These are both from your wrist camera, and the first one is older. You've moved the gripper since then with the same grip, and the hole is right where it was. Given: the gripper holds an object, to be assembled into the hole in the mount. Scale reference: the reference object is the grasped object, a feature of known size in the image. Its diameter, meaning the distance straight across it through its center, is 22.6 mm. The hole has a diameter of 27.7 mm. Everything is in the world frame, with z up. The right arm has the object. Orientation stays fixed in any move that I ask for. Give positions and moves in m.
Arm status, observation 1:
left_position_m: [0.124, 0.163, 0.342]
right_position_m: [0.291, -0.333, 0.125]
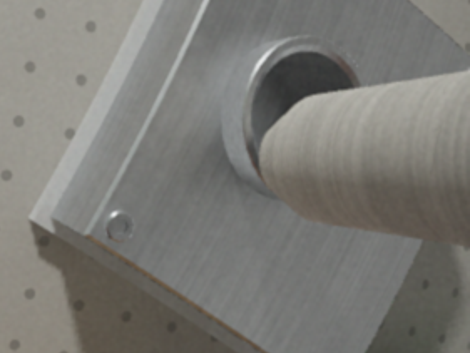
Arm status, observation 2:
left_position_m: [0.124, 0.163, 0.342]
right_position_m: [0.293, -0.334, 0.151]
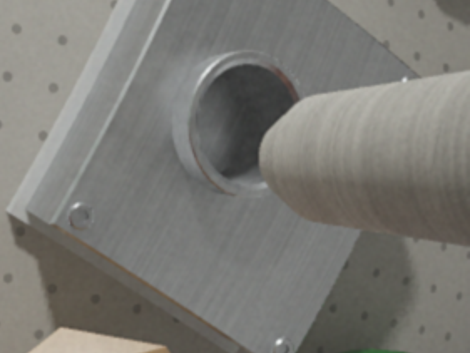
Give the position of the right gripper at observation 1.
[0.291, -0.333, 0.125]
